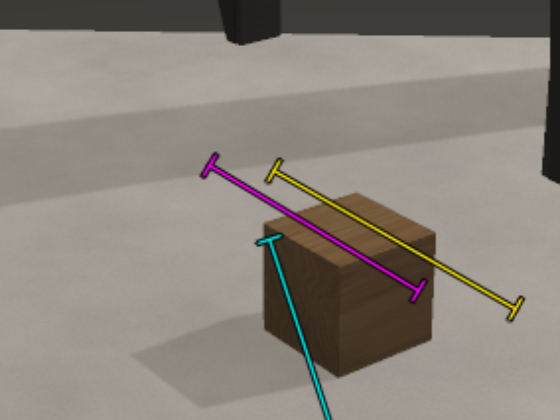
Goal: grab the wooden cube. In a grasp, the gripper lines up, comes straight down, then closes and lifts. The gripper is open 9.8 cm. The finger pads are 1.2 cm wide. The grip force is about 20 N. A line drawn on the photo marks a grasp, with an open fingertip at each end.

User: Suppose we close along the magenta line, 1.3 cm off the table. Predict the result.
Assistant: A finger hits the wooden cube on the way in.
